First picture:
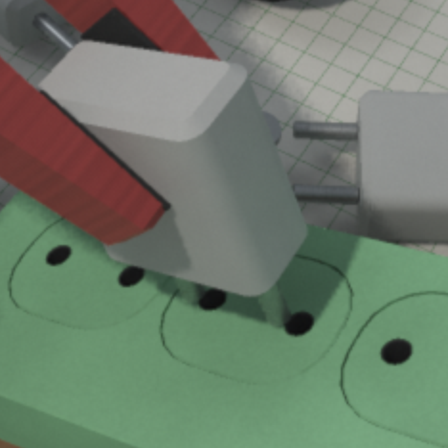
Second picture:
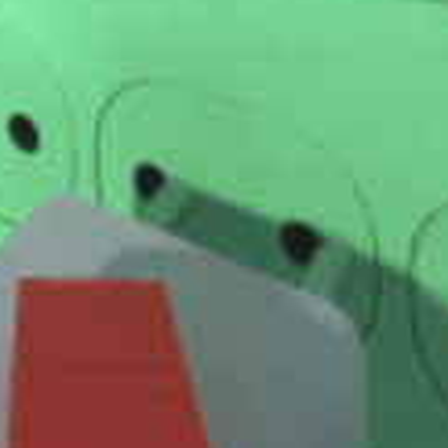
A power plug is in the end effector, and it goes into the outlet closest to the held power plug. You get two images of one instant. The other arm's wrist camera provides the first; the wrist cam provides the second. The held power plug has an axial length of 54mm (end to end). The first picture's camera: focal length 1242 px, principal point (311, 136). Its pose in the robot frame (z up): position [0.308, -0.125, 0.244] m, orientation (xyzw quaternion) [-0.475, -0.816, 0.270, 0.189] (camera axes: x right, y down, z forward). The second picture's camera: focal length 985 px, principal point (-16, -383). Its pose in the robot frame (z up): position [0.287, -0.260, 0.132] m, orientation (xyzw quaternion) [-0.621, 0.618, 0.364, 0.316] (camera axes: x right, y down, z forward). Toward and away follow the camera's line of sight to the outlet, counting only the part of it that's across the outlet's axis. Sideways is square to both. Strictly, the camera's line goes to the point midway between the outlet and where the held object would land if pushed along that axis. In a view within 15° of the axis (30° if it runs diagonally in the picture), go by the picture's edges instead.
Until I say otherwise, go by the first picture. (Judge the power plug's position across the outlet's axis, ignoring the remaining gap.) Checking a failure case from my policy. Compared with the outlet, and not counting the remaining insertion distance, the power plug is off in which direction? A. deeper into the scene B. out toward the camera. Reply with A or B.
A
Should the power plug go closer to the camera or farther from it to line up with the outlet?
Closer
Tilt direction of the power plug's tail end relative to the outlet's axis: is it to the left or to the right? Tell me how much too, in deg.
0°
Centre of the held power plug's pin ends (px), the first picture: (236, 306)
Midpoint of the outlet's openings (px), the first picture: (254, 311)
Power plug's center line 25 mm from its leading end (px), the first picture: (192, 211)
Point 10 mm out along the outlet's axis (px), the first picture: (238, 275)
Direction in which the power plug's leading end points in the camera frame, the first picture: [0.26, 0.73, 0.63]
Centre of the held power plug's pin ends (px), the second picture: (254, 225)
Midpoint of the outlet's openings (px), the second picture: (224, 213)
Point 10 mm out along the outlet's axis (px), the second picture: (187, 263)
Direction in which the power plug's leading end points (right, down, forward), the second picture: [0.60, -0.07, 0.80]
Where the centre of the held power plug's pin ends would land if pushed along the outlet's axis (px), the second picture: (255, 224)
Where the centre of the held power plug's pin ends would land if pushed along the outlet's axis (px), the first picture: (237, 307)
